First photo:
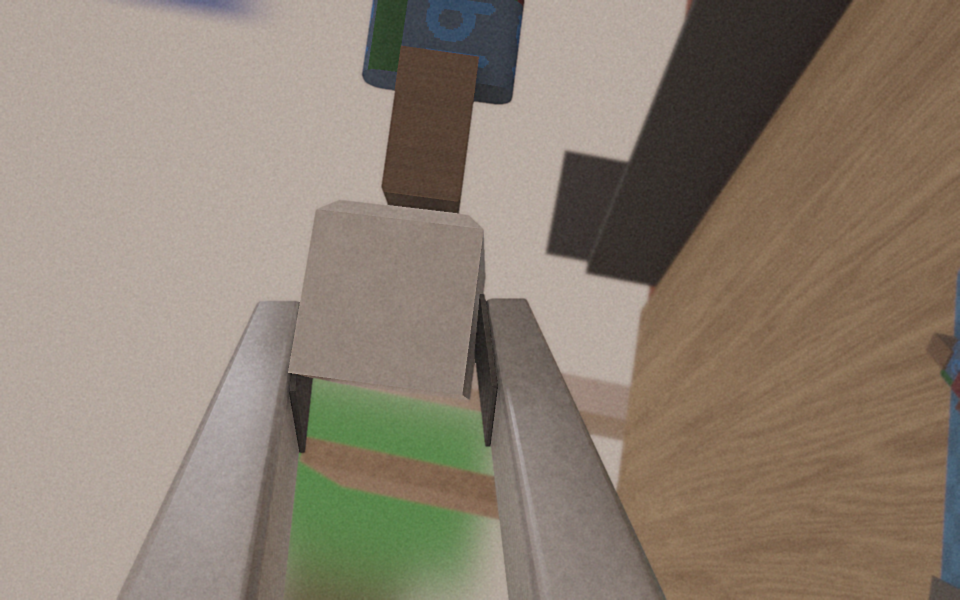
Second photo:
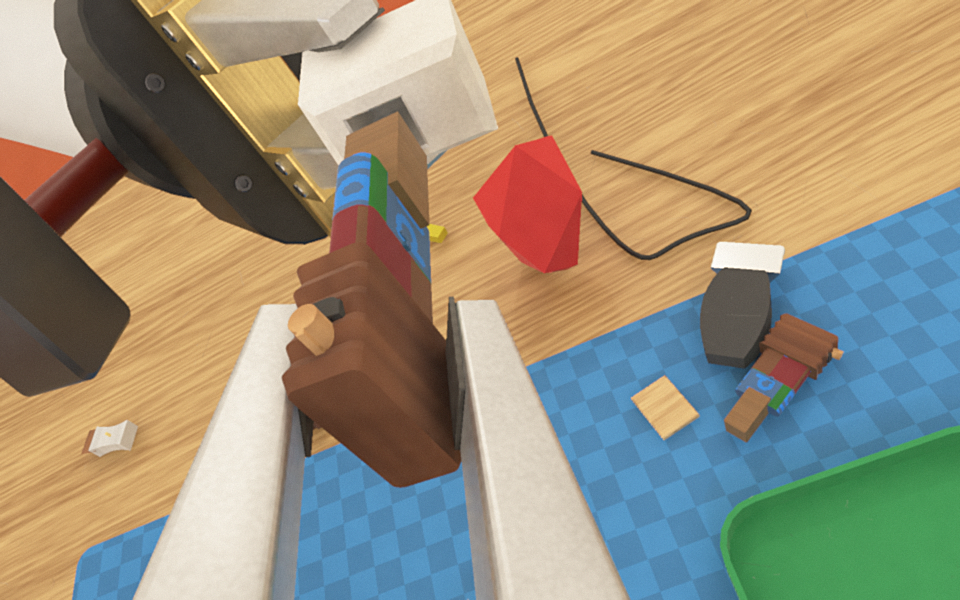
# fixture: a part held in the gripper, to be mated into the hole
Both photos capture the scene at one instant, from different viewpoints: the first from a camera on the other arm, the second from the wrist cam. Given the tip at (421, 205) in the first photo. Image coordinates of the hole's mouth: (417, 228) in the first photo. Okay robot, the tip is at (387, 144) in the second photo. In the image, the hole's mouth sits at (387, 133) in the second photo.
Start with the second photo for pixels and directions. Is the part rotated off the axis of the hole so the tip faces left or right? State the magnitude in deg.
right, 3°
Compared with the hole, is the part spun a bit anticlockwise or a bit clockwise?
anticlockwise
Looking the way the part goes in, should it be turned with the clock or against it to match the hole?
With it
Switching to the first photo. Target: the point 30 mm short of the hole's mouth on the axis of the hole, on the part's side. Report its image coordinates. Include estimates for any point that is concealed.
(446, 27)
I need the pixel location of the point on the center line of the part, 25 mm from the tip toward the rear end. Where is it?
(445, 33)
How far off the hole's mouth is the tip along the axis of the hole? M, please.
0.0033 m
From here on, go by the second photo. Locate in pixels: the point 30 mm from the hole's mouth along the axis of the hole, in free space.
(394, 239)
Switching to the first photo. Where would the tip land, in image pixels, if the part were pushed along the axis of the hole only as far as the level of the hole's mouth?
(418, 227)
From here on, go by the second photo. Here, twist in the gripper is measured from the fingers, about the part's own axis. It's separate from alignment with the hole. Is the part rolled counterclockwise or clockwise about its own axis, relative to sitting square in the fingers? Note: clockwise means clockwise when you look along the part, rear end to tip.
counterclockwise
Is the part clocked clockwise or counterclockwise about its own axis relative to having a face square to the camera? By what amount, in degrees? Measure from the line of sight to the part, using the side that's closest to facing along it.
counterclockwise, 32°
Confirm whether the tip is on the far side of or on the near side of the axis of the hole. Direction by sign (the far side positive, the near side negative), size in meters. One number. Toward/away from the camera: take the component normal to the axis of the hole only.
0.0001
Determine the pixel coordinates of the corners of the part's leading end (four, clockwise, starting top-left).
(348, 134), (397, 111), (424, 153), (377, 174)
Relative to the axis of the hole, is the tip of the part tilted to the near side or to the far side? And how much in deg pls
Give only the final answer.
near side, 1°
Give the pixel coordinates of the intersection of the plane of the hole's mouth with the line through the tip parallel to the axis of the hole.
(386, 134)
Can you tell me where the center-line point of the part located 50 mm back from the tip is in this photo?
(381, 361)
